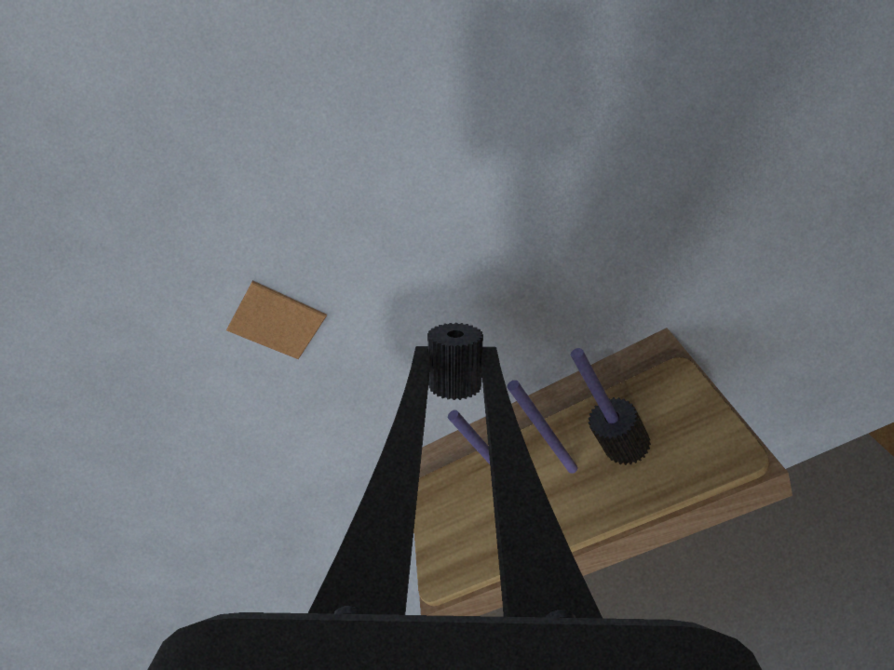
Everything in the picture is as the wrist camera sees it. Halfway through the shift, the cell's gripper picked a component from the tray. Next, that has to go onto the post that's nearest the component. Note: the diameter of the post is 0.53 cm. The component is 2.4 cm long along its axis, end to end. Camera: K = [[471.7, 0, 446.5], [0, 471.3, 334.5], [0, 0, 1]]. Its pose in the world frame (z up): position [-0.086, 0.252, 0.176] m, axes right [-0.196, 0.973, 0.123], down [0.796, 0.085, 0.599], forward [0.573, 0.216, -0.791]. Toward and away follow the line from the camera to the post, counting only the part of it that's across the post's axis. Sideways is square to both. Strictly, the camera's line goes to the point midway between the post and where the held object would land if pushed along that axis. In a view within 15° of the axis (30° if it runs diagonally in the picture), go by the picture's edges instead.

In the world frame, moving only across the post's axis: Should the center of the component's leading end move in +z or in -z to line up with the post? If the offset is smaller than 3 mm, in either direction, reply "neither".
+z
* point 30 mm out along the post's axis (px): [414, 372]
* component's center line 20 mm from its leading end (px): [455, 342]

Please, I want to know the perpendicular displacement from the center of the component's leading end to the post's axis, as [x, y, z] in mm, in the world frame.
[5.1, -5.7, 4.3]
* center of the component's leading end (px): [455, 385]

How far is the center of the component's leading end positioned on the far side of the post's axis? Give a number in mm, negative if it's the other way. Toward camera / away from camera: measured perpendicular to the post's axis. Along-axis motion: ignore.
1.2

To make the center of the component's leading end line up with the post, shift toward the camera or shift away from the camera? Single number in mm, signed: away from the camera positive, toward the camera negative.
-1.2

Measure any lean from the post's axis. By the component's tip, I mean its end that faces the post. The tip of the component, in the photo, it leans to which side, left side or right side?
left

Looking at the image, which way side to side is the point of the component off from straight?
Left
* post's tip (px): [453, 414]
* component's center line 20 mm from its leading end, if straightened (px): [429, 355]

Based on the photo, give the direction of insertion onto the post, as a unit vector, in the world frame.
[0.75, 0.67, 0.00]

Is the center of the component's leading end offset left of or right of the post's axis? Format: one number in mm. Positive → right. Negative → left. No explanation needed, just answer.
8.7

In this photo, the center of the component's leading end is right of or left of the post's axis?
right
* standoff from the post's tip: 10.4 mm
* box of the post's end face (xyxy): [447, 409, 458, 420]
